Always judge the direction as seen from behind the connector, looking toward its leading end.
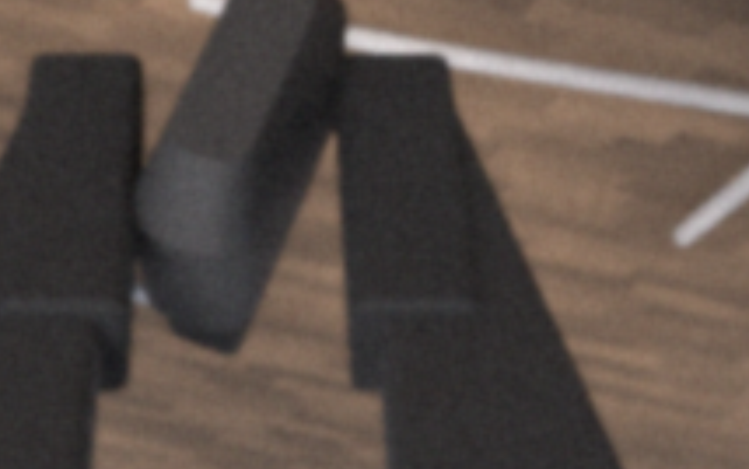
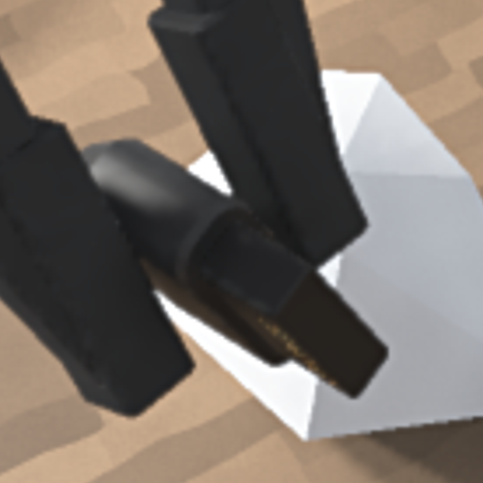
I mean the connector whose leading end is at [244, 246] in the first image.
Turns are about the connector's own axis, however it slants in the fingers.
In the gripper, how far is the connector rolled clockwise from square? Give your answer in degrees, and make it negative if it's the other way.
22
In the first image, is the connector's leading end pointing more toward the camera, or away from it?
Away
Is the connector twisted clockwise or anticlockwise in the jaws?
Clockwise
